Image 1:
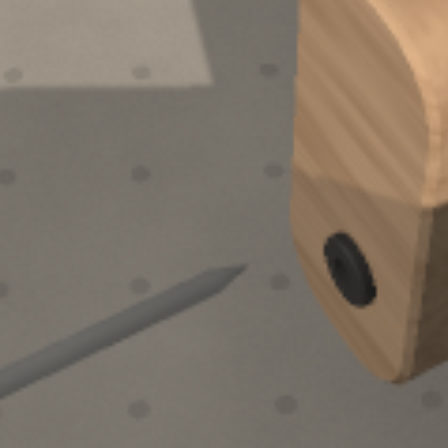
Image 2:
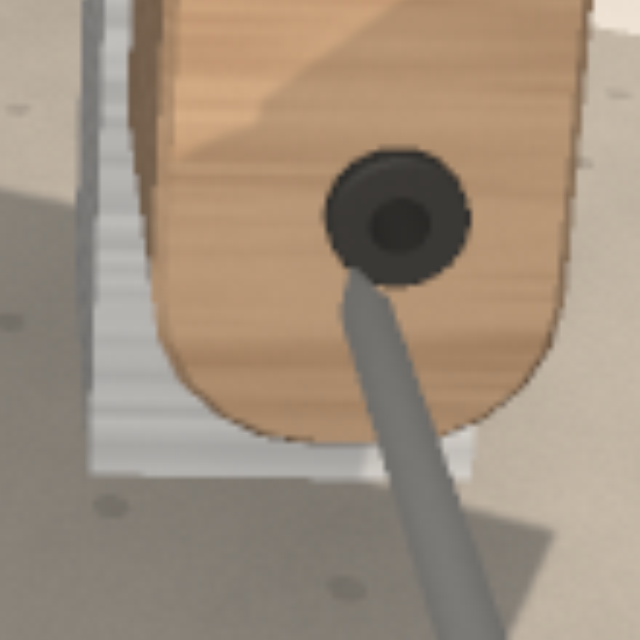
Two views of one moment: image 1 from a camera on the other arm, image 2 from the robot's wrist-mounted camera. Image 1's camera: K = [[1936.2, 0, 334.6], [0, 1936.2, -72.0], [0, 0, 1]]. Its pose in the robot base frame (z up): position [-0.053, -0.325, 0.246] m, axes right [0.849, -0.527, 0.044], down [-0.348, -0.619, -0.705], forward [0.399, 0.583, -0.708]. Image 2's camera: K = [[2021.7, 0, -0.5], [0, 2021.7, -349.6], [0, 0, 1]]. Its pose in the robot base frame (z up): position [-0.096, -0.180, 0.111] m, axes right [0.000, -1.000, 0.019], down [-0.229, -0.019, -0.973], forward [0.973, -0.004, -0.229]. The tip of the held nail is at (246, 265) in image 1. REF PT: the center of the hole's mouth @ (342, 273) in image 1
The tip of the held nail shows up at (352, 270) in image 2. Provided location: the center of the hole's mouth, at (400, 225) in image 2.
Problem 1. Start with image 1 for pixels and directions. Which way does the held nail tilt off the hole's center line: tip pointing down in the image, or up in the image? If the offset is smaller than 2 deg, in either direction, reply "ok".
ok
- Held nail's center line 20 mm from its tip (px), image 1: (102, 335)
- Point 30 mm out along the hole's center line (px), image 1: (131, 377)
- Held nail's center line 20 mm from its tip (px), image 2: (416, 468)
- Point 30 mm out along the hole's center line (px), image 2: (506, 506)
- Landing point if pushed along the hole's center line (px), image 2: (325, 184)
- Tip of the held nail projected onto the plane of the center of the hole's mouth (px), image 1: (321, 229)
